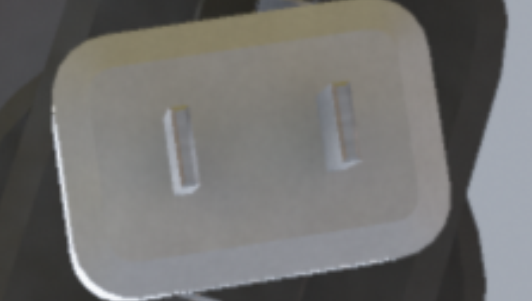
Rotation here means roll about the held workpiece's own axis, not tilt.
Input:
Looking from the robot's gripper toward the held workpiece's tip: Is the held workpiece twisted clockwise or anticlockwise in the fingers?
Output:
Clockwise
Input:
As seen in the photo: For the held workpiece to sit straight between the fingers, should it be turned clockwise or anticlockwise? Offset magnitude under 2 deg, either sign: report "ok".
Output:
Clockwise
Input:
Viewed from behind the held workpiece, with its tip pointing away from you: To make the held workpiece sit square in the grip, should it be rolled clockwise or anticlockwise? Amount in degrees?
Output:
Anticlockwise, 26 deg
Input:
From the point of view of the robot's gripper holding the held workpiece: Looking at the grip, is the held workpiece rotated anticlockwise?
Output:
No
